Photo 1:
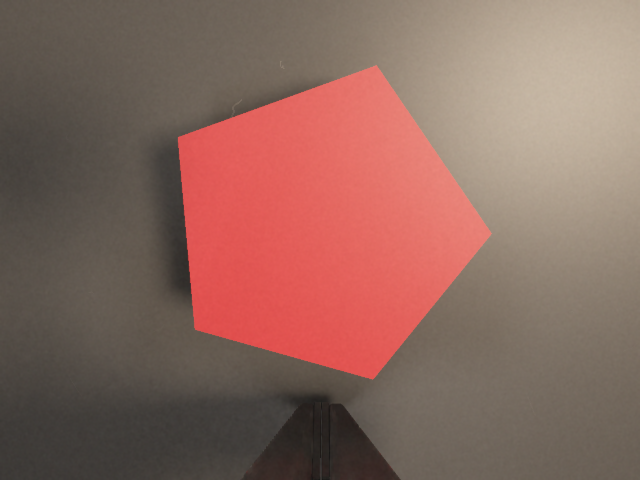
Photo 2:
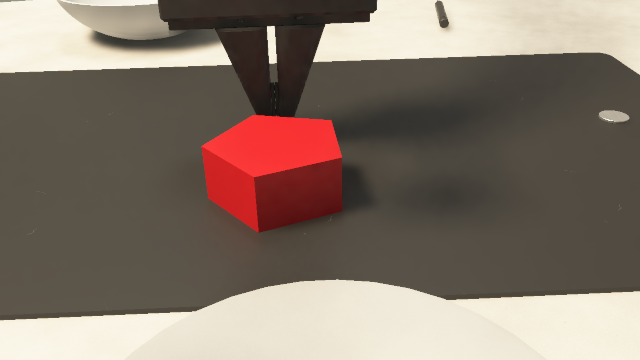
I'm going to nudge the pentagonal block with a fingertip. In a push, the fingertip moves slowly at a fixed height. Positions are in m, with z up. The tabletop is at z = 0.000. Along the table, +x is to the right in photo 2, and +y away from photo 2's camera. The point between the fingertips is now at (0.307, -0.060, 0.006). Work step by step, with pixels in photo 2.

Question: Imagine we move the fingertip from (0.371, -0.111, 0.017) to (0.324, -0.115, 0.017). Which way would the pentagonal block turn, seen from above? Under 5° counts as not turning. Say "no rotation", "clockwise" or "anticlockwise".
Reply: Center of mass: (278, 167)
Path: (378, 150) to (300, 156)
Looking along the push, its line passes 0.013 m right of the center of mass.
Pushing on the right turns it counterclockwise.
Answer: anticlockwise
